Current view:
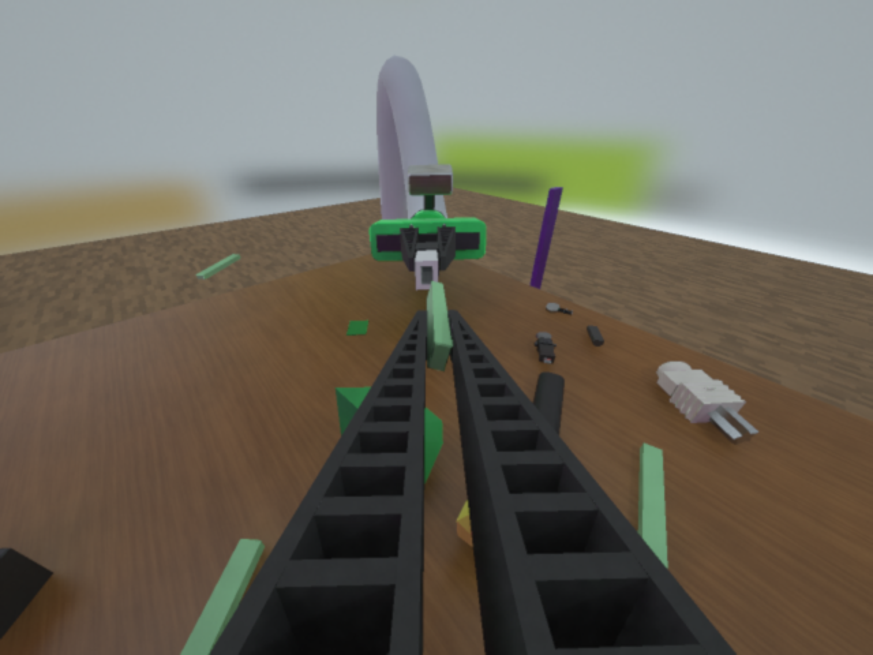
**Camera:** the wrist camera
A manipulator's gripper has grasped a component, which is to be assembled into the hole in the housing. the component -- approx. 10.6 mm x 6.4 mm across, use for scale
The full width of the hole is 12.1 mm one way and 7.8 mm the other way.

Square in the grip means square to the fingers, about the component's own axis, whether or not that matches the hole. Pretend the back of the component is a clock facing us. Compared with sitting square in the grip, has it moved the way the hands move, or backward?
It has moved the way the hands move, 15°.

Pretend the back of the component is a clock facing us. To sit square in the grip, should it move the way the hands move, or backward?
It should move backward, 15°.

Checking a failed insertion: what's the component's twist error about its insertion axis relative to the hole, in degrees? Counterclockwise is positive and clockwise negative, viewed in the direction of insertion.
-16°

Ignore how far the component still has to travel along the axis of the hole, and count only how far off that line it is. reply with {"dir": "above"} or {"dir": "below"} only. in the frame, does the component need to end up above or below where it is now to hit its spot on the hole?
{"dir": "above"}

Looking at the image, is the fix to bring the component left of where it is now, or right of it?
The fix is to bring it left.
